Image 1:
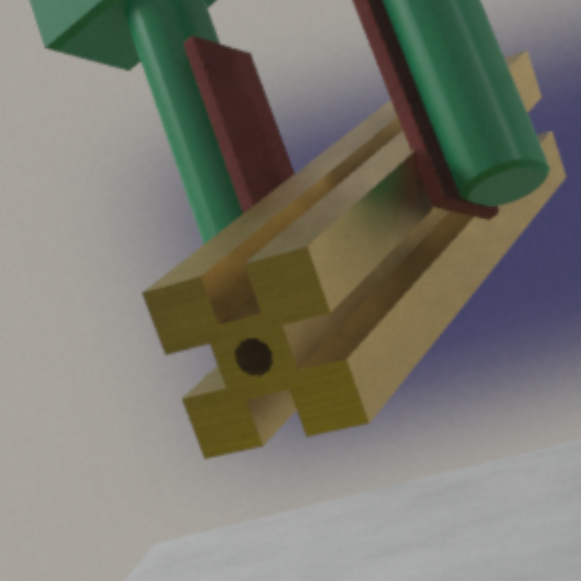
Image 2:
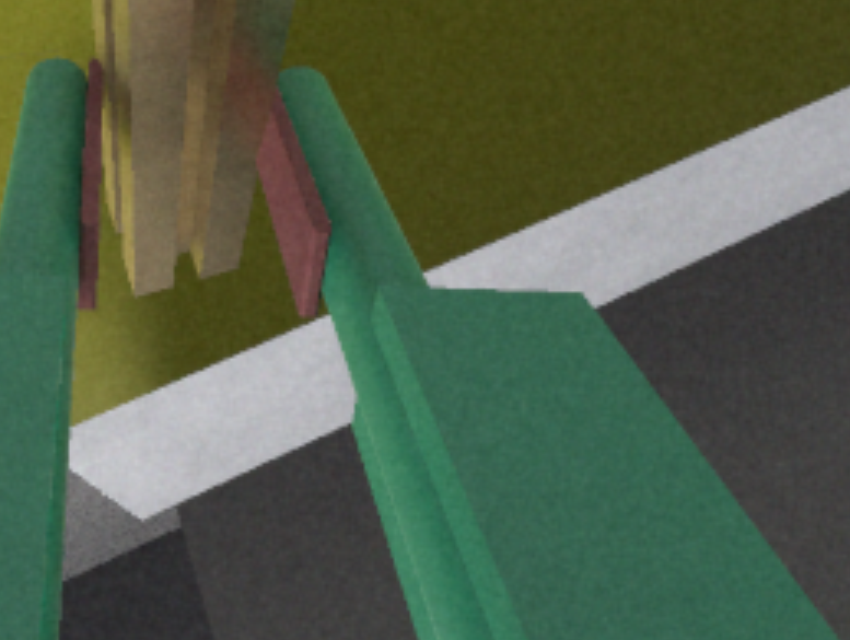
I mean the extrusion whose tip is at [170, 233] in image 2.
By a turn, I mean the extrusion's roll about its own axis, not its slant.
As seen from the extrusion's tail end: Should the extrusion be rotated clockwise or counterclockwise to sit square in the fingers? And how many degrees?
clockwise, 16.2°

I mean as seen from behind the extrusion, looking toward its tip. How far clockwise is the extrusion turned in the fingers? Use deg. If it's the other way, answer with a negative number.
-16.2

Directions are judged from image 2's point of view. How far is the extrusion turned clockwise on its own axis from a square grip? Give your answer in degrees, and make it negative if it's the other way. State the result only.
-16.2

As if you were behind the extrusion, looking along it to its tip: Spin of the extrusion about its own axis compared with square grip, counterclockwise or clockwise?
counterclockwise
